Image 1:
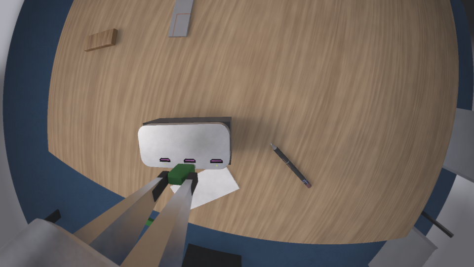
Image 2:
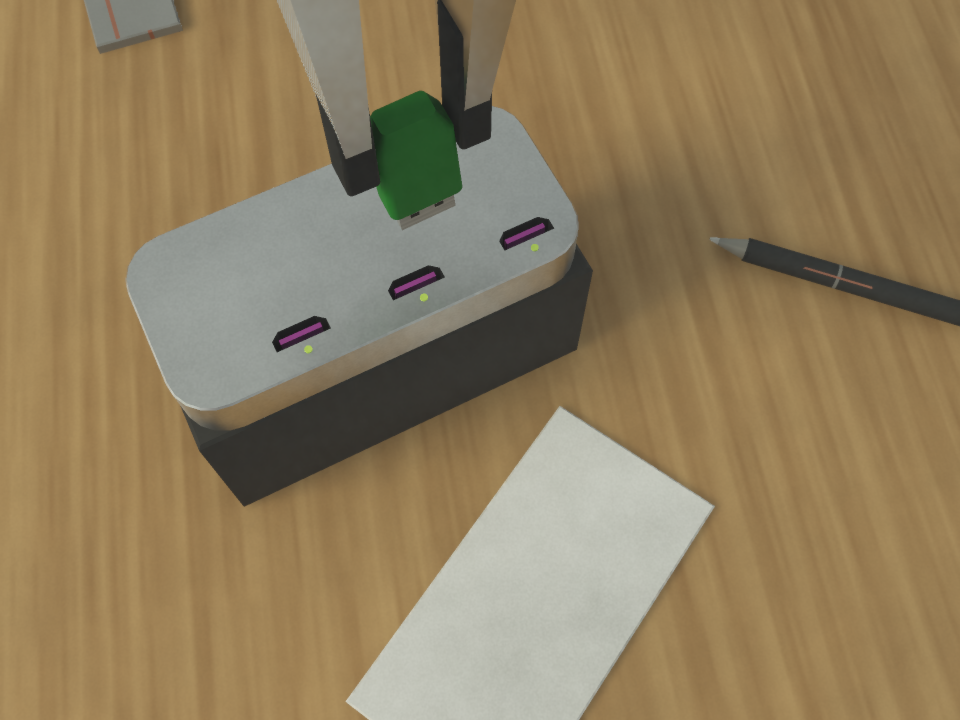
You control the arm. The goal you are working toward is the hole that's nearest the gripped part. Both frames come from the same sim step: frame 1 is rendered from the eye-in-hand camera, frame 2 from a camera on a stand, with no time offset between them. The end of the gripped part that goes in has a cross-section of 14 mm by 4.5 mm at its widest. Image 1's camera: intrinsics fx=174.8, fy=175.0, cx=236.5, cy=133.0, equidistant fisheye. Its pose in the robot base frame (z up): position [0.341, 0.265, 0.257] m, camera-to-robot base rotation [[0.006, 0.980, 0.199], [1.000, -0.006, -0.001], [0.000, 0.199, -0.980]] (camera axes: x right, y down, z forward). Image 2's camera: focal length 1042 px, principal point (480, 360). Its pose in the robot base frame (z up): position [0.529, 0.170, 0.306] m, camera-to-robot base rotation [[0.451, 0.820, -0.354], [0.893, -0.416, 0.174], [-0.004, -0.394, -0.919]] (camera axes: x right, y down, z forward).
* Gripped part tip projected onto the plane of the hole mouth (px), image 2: (429, 259)
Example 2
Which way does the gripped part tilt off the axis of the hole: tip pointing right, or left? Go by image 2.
Right
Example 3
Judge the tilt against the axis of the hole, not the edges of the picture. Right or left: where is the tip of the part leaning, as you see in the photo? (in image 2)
right
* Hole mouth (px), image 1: (189, 160)
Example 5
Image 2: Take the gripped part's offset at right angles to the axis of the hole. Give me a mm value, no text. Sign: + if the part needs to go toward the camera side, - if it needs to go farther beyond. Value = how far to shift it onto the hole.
5.7
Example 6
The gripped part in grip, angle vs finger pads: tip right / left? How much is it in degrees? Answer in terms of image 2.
Right, 3°
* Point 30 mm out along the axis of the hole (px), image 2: (406, 219)
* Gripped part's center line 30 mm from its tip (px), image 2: (408, 137)
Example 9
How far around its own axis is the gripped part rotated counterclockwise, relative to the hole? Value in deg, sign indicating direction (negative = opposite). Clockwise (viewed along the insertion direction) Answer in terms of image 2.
0
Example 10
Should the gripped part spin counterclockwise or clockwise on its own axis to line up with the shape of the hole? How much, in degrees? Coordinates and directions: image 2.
0°
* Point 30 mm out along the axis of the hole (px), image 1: (182, 170)
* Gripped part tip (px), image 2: (425, 211)
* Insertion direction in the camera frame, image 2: [0.00, 0.39, 0.92]
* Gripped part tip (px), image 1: (189, 165)
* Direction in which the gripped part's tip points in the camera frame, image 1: [0.06, -0.18, 0.98]
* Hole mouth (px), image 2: (414, 280)
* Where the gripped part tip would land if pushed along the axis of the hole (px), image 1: (194, 157)
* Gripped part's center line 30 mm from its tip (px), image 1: (178, 177)
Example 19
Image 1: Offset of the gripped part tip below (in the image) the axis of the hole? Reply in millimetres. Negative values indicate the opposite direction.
-3.9
